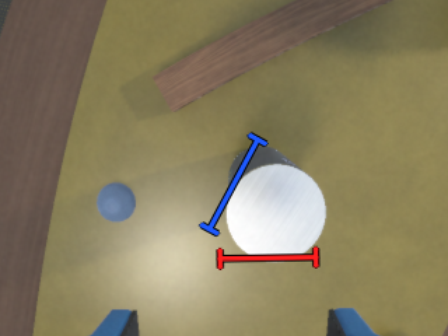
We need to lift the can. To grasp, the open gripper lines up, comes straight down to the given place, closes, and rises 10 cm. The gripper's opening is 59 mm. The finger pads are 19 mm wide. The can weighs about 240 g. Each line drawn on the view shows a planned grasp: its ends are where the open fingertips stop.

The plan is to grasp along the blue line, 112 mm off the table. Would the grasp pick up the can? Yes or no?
No
